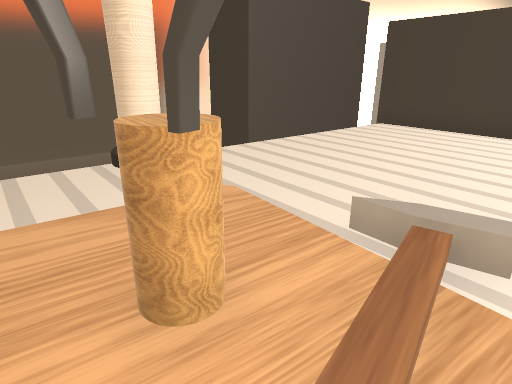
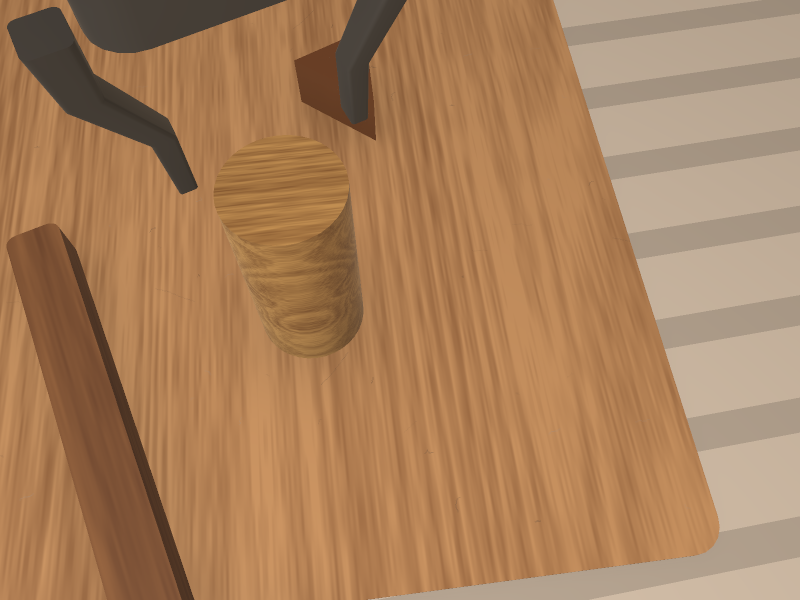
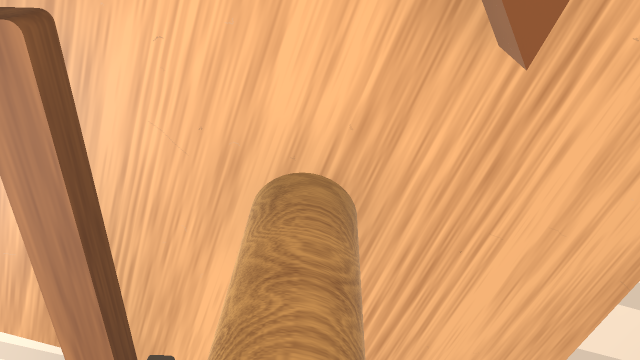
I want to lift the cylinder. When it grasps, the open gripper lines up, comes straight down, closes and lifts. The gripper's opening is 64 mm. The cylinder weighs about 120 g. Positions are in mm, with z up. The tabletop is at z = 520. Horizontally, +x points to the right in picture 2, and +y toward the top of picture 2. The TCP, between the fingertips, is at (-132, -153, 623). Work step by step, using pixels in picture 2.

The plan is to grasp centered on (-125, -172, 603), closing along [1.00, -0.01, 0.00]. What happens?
Open fingertips: (214, 214) and (375, 214)
Their height above the table: 83 mm
Way in: clear.
The fingers overlap it by 20 mm from their tips.
Width at the pads: 50 mm
Once gripped, the pads press on it head-on.
Weight: about 120 g
Center of mass: (299, 258), 2 mm horizontally from the middle of where it's gripped
The pads can hold that.
Answer: It's held firmly, and lifts cleanly.
